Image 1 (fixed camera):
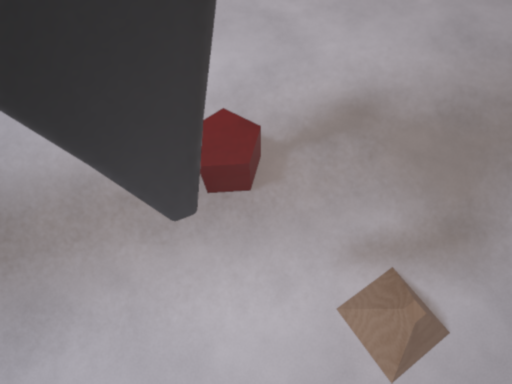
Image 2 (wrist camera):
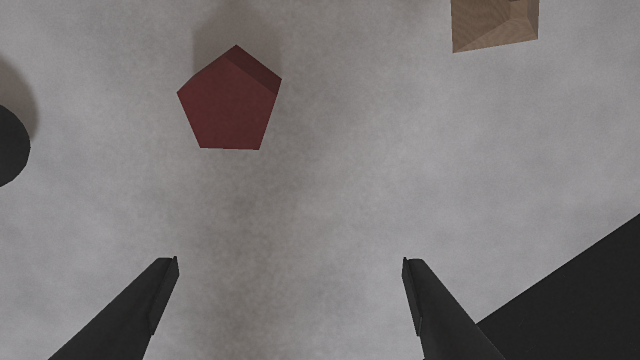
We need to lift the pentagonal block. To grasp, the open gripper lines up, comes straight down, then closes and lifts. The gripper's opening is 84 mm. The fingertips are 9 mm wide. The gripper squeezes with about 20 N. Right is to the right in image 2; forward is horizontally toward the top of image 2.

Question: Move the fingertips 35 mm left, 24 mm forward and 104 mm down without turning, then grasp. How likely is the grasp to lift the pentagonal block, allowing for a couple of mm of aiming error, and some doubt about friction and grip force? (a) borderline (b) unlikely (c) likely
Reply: c
